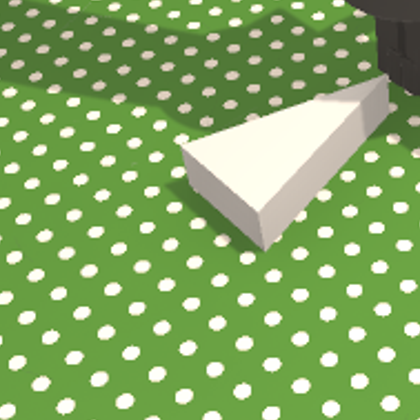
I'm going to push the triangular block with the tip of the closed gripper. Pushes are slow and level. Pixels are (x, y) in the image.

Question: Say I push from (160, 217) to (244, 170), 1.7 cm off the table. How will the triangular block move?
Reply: It slides along with almost no turn.
